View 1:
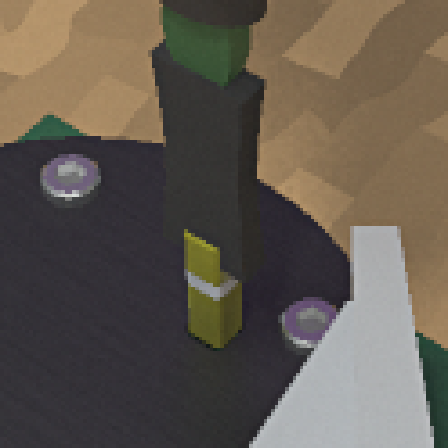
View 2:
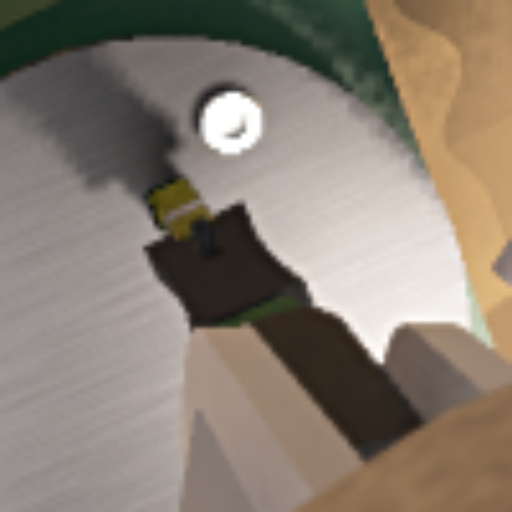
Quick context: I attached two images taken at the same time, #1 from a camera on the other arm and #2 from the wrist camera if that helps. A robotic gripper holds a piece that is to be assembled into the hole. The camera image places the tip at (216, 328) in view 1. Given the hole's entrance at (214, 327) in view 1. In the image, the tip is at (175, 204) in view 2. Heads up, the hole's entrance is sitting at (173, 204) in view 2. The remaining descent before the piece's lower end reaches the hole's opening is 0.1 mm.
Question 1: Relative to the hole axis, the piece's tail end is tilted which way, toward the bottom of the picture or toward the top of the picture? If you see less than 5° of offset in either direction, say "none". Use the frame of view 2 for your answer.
none
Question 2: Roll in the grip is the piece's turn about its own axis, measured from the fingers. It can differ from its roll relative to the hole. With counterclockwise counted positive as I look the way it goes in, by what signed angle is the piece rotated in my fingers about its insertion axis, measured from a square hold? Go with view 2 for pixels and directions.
25°
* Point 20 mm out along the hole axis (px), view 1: (210, 208)
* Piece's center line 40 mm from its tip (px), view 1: (207, 68)
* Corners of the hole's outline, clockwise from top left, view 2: (140, 193), (187, 172), (205, 215), (159, 236)
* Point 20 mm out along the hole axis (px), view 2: (208, 257)
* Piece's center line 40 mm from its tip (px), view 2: (253, 321)
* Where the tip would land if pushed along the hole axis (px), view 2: (175, 203)
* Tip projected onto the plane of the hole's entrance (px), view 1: (216, 328)
